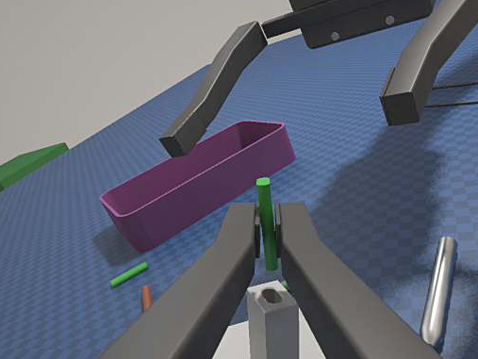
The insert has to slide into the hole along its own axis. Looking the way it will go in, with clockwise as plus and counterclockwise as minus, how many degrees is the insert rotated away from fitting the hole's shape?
+23°

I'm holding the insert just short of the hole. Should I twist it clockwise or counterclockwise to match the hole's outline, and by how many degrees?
Counterclockwise, 23 degrees.

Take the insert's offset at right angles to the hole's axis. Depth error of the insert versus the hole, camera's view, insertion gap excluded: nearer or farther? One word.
farther

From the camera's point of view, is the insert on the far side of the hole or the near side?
The far side

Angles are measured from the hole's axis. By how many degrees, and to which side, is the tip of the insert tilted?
4° to the right

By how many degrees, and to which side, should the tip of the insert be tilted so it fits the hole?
4° to the left

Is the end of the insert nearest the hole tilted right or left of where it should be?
right
